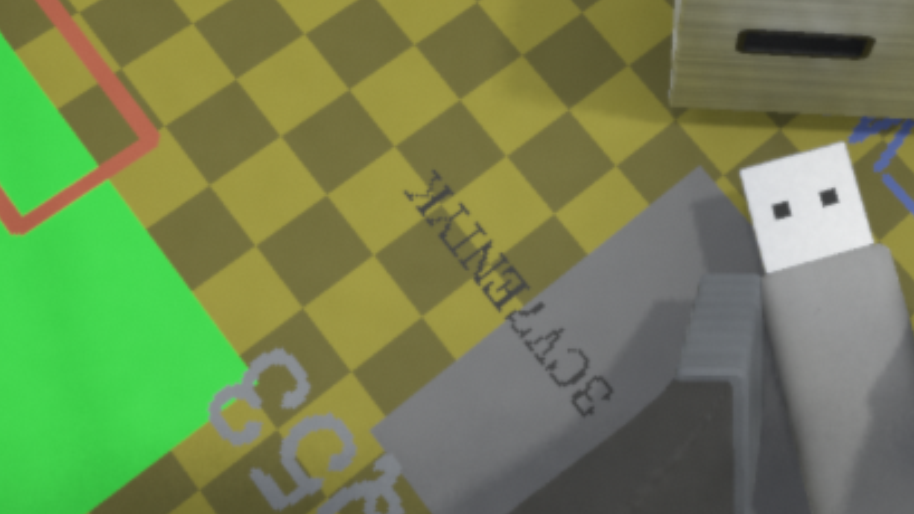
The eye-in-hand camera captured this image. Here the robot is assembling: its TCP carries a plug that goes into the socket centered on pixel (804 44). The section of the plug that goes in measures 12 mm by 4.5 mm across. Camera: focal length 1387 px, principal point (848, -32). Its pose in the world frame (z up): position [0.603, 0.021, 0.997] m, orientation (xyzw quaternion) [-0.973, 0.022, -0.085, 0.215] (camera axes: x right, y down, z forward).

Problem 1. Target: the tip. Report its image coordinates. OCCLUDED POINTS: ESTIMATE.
(792, 159)
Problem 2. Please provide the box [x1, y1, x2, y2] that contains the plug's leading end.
[738, 139, 844, 179]
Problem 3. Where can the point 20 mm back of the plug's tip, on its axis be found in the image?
(841, 337)
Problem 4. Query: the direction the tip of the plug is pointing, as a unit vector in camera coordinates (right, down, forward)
[-0.27, -0.89, 0.37]
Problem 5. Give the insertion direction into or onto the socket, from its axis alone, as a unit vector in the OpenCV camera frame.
[0.00, -0.90, 0.43]
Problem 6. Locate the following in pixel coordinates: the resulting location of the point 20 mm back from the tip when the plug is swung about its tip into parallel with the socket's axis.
(789, 343)
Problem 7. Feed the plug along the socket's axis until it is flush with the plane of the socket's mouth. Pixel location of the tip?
(793, 89)
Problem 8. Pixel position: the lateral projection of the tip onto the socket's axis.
(804, 119)
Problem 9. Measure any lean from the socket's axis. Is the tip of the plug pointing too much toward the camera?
Yes
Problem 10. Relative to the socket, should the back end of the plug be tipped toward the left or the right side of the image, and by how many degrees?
Toward the left side, 16 degrees
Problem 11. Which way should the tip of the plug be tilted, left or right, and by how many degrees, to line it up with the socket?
Right, 16 degrees
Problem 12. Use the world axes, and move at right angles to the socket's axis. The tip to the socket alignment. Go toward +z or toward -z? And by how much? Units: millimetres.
13.5 mm +z
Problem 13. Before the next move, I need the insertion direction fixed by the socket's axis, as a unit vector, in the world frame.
[0.08, 1.00, 0.00]
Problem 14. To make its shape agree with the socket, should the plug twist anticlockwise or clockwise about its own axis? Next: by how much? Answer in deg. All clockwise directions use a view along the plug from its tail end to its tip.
9° clockwise
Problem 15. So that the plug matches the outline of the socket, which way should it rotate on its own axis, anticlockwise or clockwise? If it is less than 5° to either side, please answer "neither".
Clockwise
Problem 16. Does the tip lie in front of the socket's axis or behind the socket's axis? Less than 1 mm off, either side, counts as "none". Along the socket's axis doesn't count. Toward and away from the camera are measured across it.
Behind
